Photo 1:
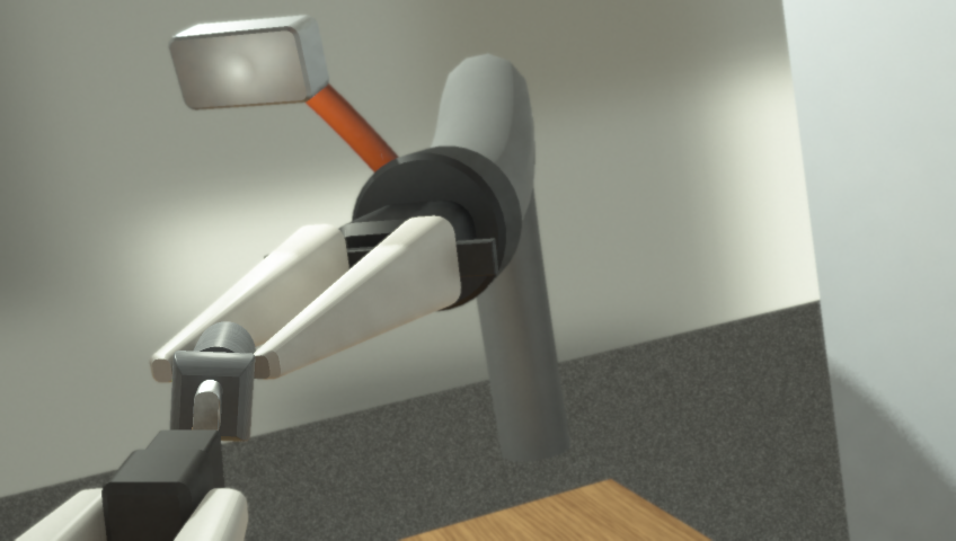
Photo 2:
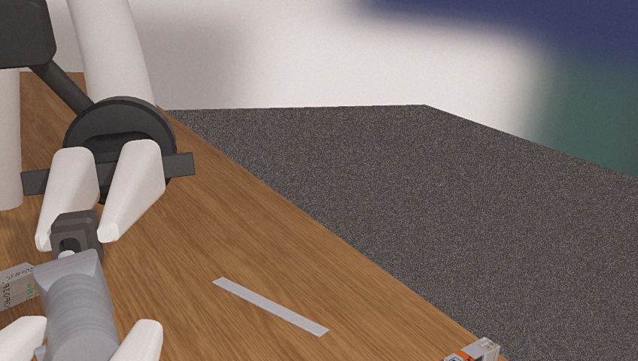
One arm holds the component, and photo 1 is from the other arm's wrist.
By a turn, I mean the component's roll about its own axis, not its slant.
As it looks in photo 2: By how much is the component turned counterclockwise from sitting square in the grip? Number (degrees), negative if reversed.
11
